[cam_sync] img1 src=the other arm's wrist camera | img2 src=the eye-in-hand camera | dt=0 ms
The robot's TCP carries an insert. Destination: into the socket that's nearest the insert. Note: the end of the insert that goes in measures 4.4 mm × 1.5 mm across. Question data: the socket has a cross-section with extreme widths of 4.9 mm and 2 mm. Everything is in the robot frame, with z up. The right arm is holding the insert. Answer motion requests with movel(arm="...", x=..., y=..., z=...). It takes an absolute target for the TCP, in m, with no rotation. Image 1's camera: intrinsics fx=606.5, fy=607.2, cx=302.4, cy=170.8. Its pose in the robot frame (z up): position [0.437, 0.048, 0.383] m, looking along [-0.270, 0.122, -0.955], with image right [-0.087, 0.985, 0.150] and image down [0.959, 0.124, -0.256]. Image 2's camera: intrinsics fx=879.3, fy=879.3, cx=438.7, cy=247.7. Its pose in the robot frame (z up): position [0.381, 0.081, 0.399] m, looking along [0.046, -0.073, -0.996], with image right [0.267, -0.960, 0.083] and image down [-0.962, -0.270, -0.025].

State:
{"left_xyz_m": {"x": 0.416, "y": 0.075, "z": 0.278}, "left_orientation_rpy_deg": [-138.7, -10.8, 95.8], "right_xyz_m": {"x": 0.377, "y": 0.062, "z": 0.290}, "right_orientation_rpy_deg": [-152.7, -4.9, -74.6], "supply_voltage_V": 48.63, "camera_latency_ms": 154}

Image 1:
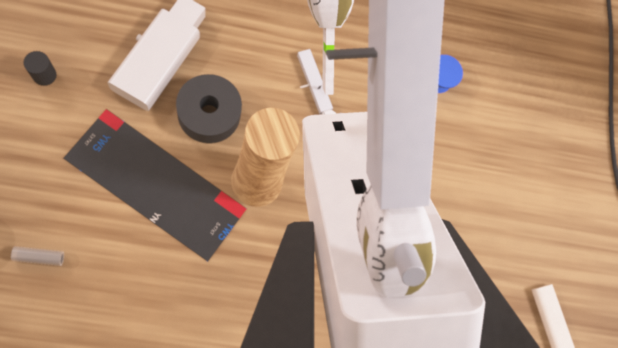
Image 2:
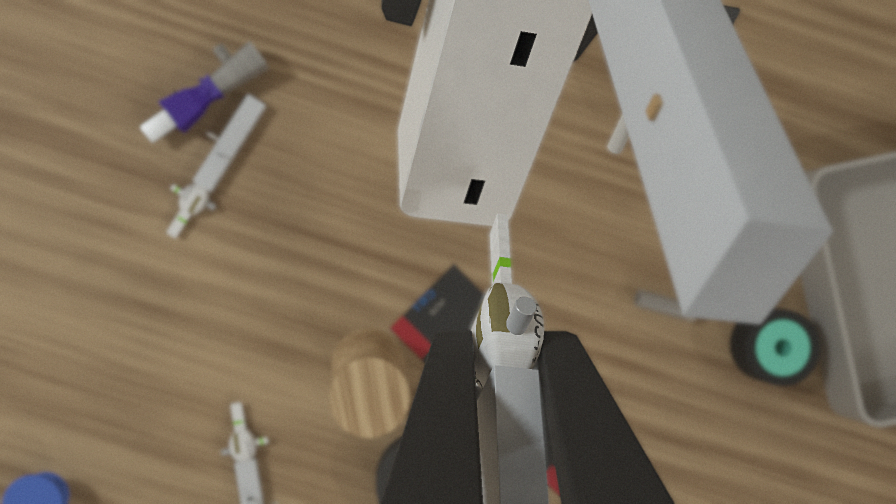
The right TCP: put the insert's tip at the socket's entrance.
movel(arm="right", x=0.381, y=0.066, z=0.283)
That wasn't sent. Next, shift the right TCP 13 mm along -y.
movel(arm="right", x=0.377, y=0.049, z=0.290)
